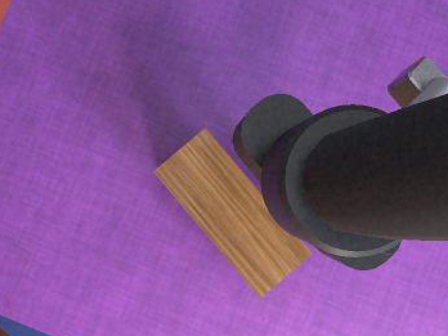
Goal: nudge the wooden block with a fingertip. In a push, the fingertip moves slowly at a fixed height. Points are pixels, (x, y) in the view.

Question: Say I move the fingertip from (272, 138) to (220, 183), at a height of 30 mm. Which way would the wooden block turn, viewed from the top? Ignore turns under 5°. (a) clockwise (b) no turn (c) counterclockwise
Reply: c
